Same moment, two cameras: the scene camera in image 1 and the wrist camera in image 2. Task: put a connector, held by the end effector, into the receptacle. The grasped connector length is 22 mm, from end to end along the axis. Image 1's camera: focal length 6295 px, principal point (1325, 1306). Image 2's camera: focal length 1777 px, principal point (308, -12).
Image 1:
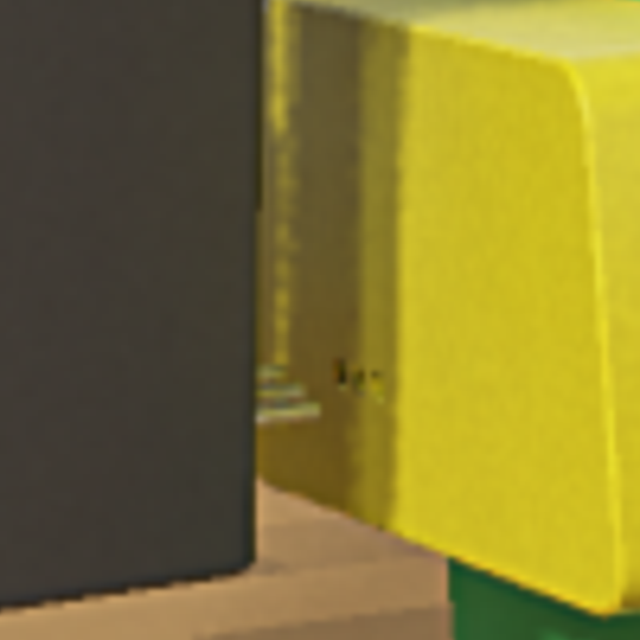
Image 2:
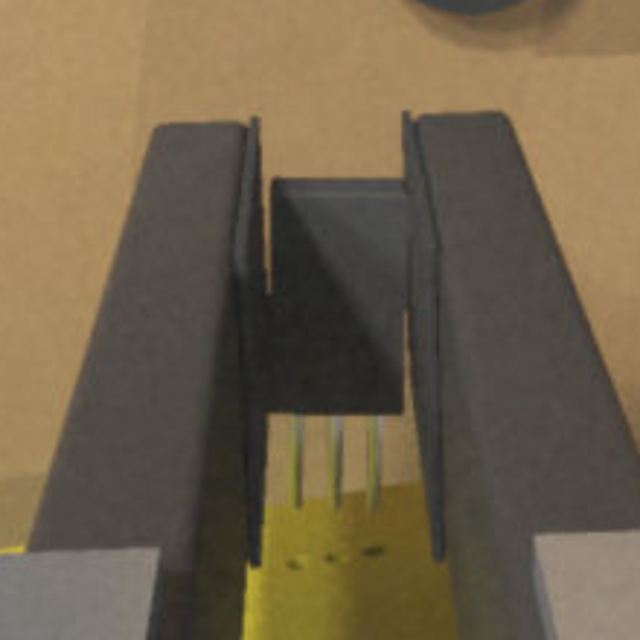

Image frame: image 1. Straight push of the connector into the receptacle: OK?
No. Tilt the connector's back end 3° to the near side, pivoting on its tip. Roll it 15° counterclockwise, as seen from its back end. Then push it straight in.
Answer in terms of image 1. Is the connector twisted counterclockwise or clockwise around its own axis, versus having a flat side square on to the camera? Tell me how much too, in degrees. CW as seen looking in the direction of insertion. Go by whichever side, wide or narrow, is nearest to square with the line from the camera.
Clockwise, 26°
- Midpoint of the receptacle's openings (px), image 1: (358, 379)
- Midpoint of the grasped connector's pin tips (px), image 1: (299, 390)
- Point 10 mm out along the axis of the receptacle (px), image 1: (187, 403)
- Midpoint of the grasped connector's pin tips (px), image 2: (334, 506)
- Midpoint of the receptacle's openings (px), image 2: (336, 556)
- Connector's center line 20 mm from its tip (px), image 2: (338, 211)
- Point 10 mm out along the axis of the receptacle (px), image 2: (331, 414)
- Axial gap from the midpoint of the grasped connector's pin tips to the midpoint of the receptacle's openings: 3.5 mm
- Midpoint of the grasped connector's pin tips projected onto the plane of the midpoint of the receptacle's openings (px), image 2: (336, 555)
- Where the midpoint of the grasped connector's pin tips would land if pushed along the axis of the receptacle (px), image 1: (359, 382)
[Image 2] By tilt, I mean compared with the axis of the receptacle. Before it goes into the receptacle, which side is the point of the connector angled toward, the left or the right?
It's angled toward the left.
